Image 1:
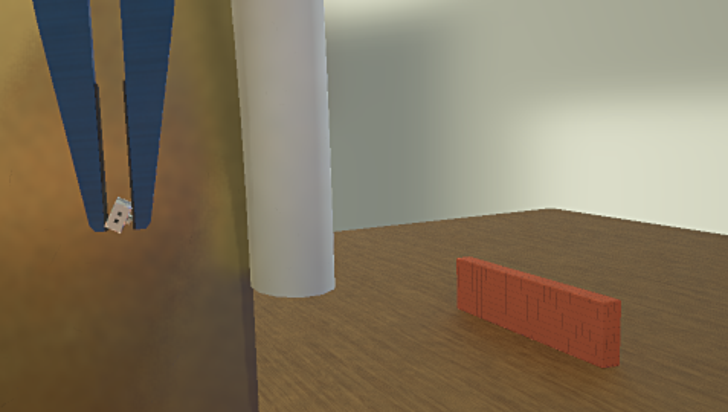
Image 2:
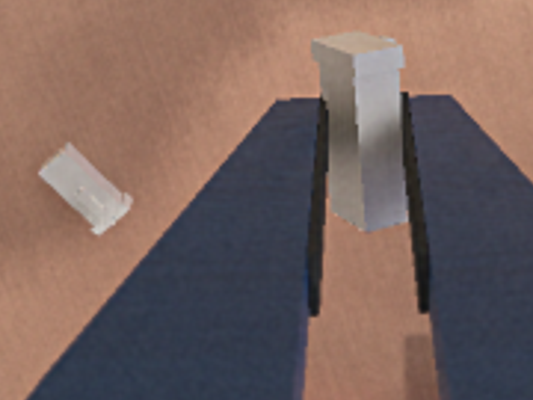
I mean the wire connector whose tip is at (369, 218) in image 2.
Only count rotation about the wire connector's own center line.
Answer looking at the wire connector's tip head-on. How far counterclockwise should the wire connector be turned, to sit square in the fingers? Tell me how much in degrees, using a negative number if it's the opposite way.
28.1
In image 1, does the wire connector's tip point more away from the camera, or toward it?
Toward
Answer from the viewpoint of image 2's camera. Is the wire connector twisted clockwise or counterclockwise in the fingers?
Counterclockwise
